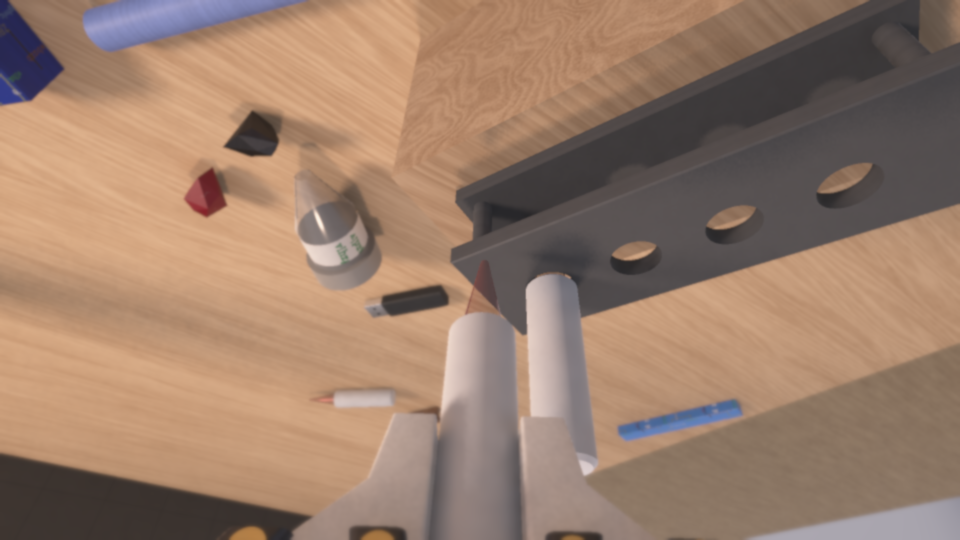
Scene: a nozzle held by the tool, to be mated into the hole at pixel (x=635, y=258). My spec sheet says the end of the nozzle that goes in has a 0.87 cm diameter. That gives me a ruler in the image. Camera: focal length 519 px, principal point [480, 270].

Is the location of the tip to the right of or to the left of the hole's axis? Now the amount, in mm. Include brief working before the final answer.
Tip at [484, 262], hole at [635, 258]
Gap along the axis ≈ 4.9 mm
Pushed straight in, it lands at [485, 246]
Its miss has a component of 148.8 px left
Scale that way ≈ 4.3 px/mm
Offset = 148.8 / 4.3 = 34.6 mm
So: 34.6 mm left
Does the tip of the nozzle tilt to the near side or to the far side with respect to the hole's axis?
Far side
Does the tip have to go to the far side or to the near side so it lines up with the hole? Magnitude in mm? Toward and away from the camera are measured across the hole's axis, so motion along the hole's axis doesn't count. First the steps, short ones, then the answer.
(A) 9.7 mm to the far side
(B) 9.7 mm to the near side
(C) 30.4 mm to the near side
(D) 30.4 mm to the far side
Tip at [484, 262], hole at [635, 258]
Gap along the axis ≈ 4.9 mm
Pushed straight in, it lands at [485, 246]
Its miss has a component of 27.4 px to the near side
Scale that way ≈ 2.82 px/mm
Offset = 27.4 / 2.82 = 9.7 mm
So: A
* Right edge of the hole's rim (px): [662, 256]
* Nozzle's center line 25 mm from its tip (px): [481, 345]
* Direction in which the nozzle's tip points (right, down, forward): [0.03, -0.64, 0.77]
